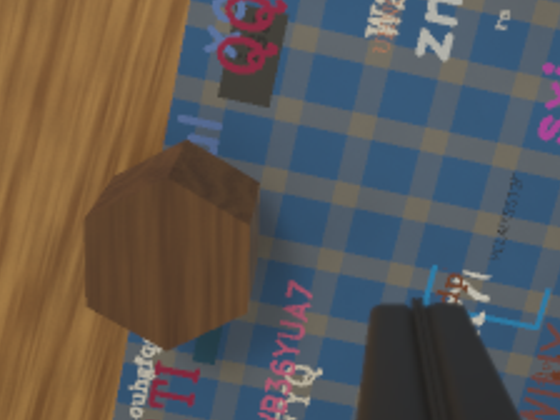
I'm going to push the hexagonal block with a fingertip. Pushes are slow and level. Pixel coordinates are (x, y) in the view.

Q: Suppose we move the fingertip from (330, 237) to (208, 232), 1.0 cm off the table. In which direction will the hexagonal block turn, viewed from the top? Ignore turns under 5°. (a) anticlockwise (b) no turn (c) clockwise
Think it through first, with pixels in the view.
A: In the view, it goes mostly left.
The center of mass is at (177, 241). Projected to the push's height, it's at (182, 229).
The push's line passes through the center of mass.
Pushing left, through the center of mass, slides it with almost no turn.
Answer: b
